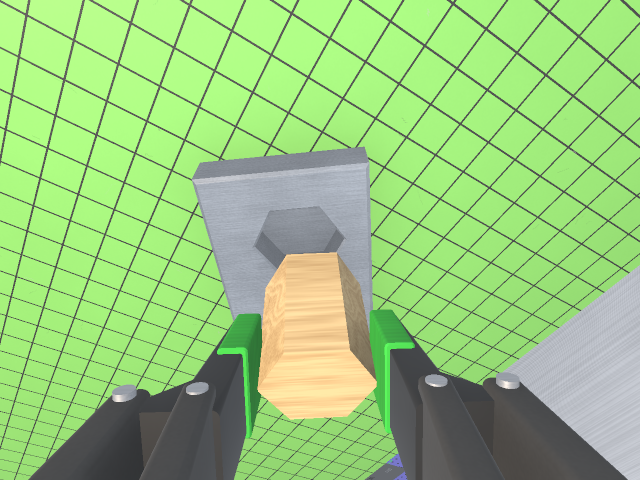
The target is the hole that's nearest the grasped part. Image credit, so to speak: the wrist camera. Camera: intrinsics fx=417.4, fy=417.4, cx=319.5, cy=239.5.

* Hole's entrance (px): [299, 243]
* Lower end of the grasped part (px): [312, 286]
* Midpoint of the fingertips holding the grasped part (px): [316, 348]
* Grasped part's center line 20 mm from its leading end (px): [314, 322]
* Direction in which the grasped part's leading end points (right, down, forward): [-0.05, -0.57, 0.82]
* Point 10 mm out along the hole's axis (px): [299, 257]
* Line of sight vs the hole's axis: 35 deg
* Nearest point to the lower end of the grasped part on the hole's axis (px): [298, 274]
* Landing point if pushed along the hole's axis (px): [312, 255]
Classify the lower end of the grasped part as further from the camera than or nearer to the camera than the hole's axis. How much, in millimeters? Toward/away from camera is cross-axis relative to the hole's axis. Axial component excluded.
6.1 mm further
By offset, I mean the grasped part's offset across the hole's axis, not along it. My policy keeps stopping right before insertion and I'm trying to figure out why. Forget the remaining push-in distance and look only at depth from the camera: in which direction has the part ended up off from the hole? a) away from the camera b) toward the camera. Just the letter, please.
a
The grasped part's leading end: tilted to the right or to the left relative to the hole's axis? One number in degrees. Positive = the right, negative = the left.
-1
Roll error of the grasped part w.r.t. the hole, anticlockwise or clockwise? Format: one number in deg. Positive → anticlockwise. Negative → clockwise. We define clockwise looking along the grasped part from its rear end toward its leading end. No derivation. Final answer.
-4
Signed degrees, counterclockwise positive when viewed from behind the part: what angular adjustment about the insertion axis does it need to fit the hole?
+4
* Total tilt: 1 deg
